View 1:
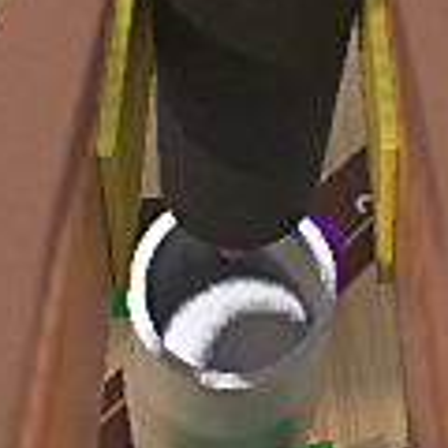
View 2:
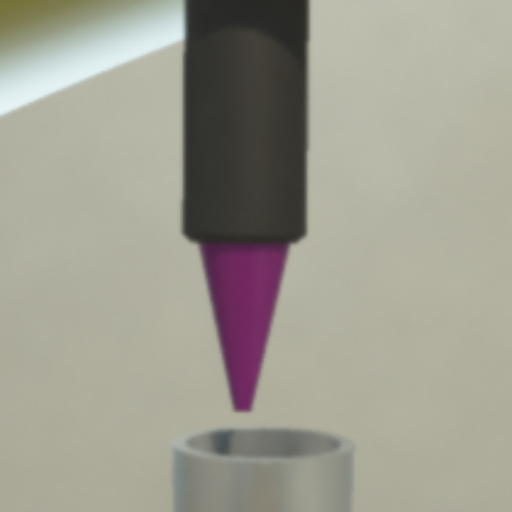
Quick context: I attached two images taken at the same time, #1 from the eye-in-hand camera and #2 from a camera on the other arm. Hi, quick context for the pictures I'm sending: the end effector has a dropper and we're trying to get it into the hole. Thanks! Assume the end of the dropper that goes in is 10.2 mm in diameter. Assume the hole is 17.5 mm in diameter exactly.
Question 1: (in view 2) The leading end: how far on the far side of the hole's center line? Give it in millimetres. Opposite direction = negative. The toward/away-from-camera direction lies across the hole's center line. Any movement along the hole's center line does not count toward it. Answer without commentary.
0.5
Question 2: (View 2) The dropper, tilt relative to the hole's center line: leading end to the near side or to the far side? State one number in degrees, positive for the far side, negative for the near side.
0
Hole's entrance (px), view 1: (233, 285)
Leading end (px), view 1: (233, 250)
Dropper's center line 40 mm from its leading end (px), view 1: (248, 69)
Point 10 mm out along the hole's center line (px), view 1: (236, 251)
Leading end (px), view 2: (242, 410)
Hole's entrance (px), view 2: (263, 442)
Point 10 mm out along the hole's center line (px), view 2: (264, 353)
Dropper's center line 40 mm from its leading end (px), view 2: (246, 50)
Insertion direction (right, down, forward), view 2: [-0.01, 0.97, 0.25]
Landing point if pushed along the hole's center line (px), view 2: (242, 441)
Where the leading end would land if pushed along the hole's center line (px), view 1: (232, 262)
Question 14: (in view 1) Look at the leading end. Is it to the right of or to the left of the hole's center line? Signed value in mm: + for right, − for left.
-0.3
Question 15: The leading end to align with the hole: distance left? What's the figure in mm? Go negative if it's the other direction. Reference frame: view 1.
-0.3
